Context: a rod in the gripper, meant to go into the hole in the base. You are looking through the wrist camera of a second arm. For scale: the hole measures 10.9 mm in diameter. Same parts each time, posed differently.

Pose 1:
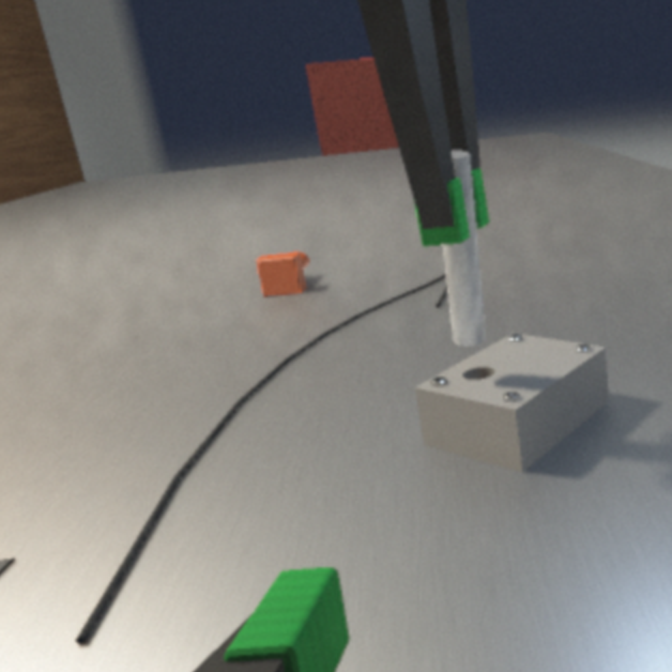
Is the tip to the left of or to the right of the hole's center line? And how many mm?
Left, 1.4 mm
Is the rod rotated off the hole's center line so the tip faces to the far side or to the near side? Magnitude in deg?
Far side, 6°

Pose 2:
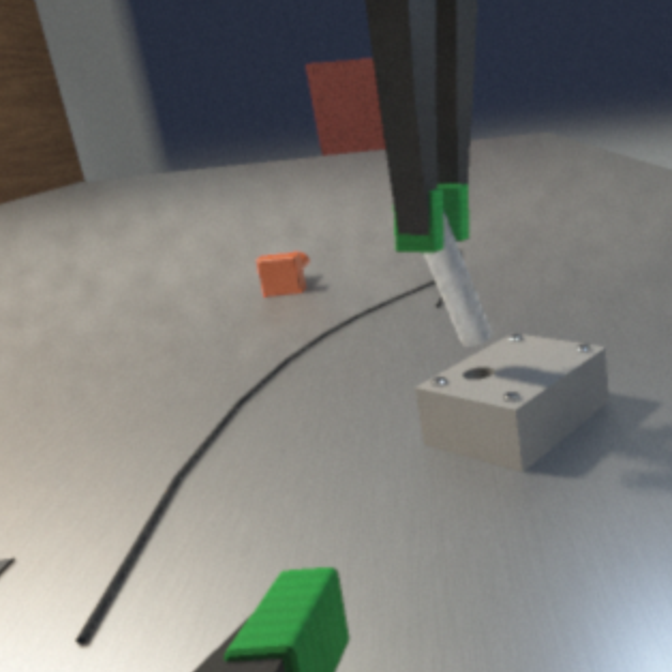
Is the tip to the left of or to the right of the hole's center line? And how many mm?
Right, 0.9 mm
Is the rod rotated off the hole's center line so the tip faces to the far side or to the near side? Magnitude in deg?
Far side, 9°

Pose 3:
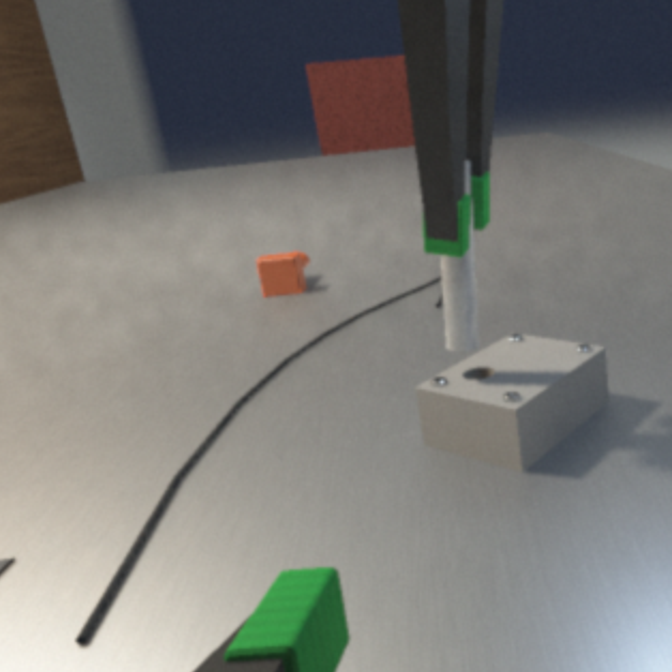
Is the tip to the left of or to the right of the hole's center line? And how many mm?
Left, 4.0 mm
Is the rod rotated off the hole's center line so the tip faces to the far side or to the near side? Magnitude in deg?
Near side, 2°

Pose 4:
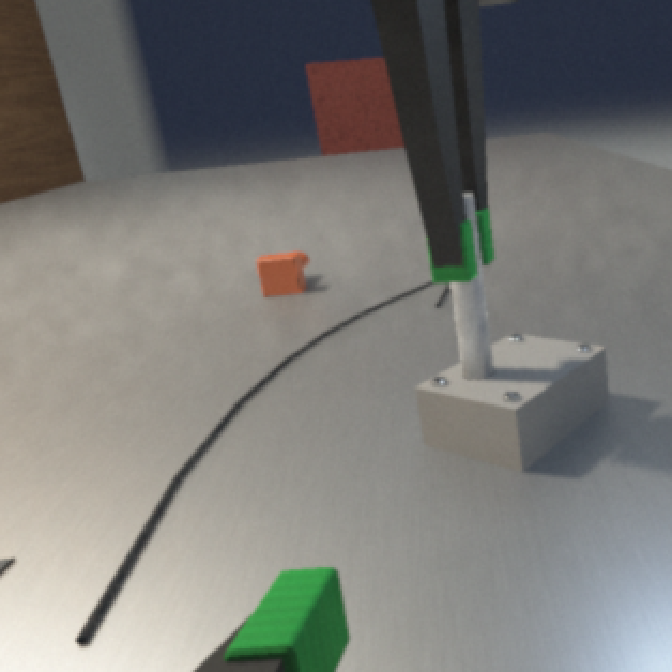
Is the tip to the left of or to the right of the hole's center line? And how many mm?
0.0 mm
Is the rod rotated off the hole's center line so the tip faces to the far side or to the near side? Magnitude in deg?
0°

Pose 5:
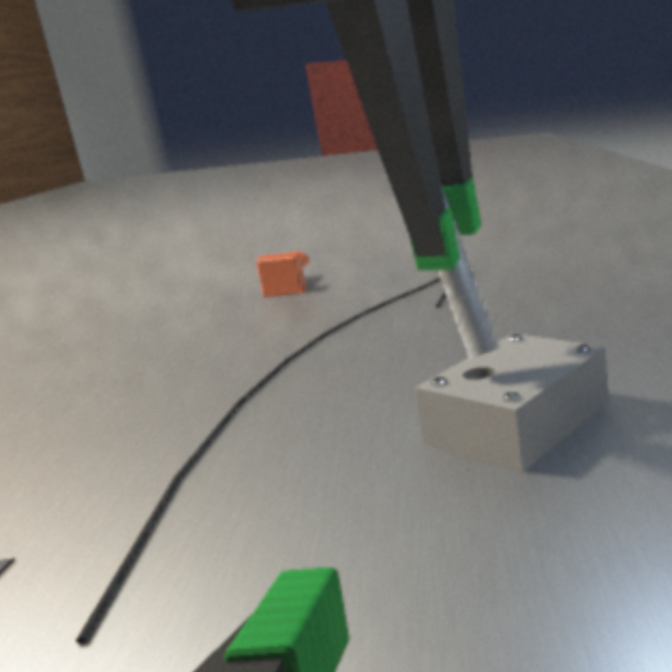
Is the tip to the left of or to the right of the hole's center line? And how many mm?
Right, 2.9 mm
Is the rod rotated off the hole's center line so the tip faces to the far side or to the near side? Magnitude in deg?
Near side, 20°

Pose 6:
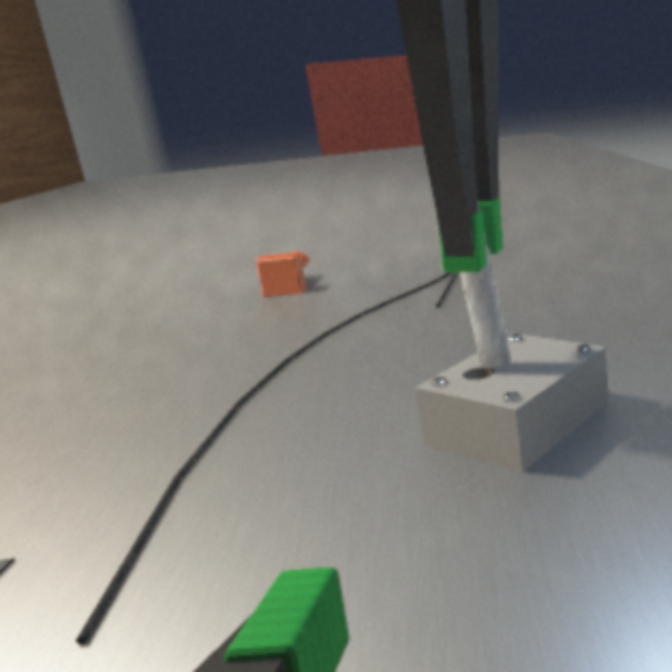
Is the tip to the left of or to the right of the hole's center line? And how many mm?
Right, 6.3 mm
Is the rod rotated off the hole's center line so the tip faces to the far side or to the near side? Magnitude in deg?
Near side, 6°

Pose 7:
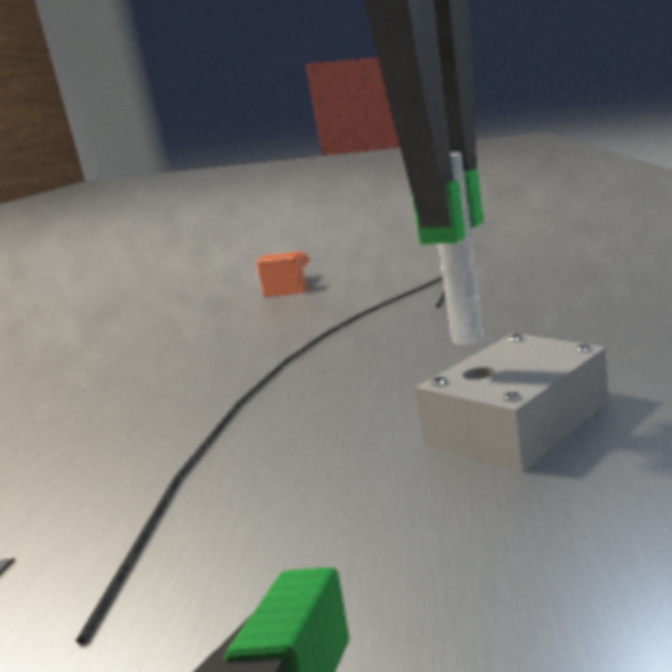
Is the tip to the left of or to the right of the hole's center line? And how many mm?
Left, 2.0 mm
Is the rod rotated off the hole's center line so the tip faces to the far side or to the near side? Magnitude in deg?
Far side, 2°

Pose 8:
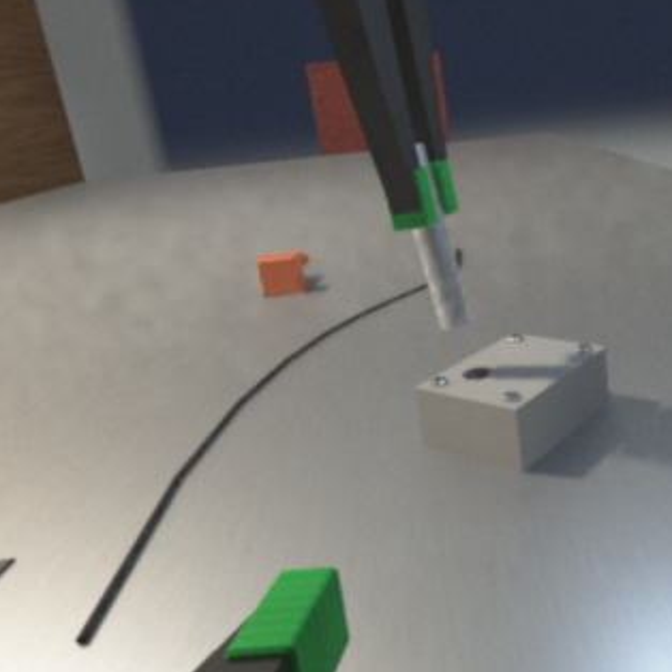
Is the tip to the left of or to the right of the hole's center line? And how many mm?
Left, 4.9 mm
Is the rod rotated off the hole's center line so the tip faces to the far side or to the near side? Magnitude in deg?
Near side, 8°
